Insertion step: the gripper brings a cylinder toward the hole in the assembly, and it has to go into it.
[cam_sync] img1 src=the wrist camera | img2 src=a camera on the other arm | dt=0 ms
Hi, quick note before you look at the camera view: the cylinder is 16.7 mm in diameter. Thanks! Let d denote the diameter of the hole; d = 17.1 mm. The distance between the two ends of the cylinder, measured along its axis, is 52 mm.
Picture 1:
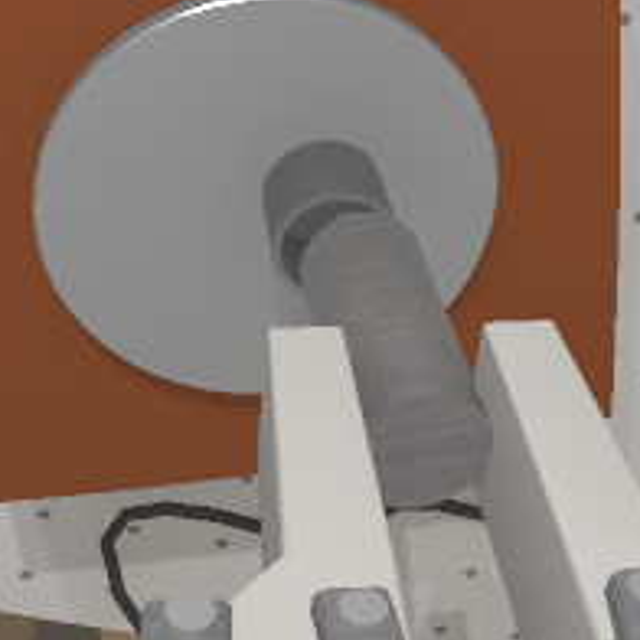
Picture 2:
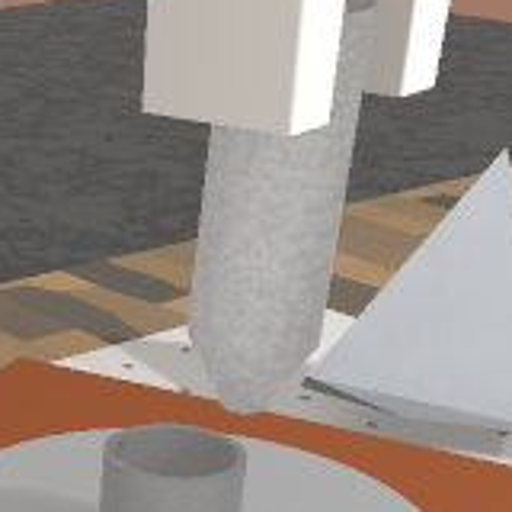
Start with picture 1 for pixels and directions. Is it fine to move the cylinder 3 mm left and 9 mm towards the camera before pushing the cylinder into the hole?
Not yet. That move goes the wrong way. Move the cylinder 3 mm left and 9 mm away from the camera. Then guide it straight in.
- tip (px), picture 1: (349, 228)
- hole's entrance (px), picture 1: (336, 248)
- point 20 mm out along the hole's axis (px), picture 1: (355, 324)
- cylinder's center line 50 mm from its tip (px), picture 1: (418, 442)
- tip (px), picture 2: (242, 405)
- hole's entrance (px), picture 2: (174, 451)
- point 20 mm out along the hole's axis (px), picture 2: (187, 314)
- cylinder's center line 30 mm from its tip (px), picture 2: (274, 183)
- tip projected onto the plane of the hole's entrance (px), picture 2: (234, 470)
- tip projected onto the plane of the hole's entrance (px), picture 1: (340, 195)
